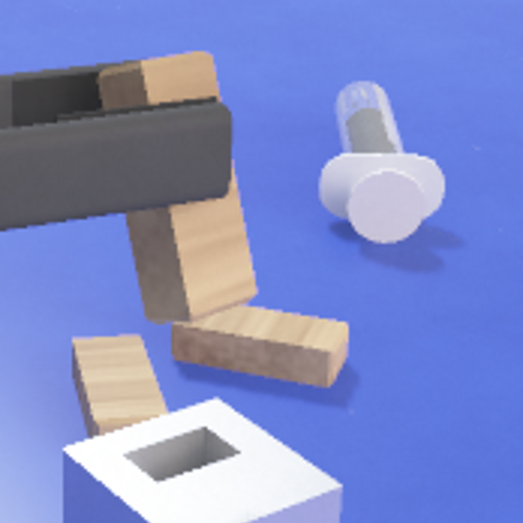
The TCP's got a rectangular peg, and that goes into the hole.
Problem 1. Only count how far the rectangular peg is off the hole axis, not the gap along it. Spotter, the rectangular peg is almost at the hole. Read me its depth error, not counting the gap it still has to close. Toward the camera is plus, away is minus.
-2 mm
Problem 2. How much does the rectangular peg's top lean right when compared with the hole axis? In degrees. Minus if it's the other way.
-12.8
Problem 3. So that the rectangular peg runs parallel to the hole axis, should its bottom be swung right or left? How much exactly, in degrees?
Left, 12.8°
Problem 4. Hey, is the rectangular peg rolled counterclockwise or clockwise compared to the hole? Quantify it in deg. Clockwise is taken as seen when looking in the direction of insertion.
Counterclockwise, 14.0°
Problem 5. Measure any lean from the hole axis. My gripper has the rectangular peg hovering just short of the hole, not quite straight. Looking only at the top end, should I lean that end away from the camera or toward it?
Toward the camera.
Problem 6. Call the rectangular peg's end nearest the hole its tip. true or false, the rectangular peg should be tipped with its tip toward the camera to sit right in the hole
false
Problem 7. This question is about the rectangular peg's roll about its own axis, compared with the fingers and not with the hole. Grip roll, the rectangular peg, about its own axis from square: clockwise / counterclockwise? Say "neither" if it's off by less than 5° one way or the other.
Counterclockwise
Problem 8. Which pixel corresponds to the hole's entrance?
(181, 453)
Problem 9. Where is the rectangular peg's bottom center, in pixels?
(203, 312)
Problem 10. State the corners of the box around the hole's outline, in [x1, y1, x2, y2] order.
[120, 425, 242, 483]
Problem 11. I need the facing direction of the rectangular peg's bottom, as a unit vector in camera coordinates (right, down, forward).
[0.19, 0.97, 0.12]
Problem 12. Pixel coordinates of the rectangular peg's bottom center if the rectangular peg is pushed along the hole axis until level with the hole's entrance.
(198, 447)
